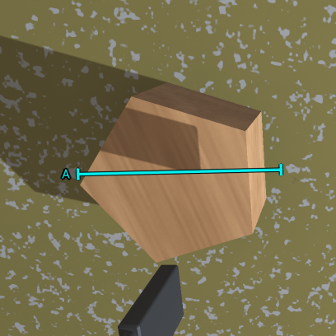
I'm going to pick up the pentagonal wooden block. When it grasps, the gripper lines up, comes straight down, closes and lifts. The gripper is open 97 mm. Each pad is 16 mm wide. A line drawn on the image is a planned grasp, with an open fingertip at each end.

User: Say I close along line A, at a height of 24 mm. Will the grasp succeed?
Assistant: Yes
